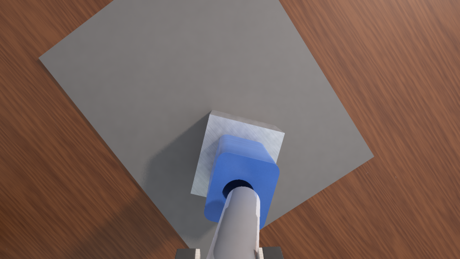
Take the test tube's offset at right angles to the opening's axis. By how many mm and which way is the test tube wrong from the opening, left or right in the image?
2.7 mm right
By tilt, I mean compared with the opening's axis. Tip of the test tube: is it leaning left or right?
Right.
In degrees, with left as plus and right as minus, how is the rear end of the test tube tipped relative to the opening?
+8°
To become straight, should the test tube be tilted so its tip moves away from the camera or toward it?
It should be tilted so its tip moves toward the camera.
